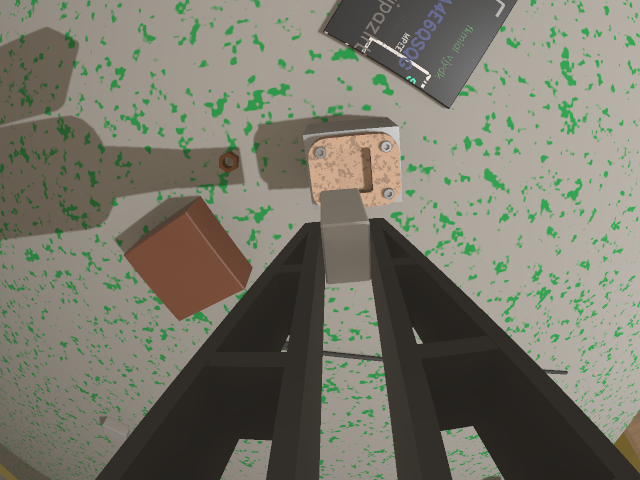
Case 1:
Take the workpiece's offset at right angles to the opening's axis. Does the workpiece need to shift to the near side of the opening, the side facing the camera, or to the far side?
near
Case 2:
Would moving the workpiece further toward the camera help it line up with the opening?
Yes
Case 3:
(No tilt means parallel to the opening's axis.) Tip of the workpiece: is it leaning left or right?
Left.
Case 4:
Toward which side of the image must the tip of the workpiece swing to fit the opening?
Right
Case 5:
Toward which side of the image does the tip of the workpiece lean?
Left
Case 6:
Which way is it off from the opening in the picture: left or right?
Left
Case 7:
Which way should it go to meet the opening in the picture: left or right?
Right
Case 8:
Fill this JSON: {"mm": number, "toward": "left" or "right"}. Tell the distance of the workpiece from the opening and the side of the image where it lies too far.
{"mm": 8, "toward": "left"}
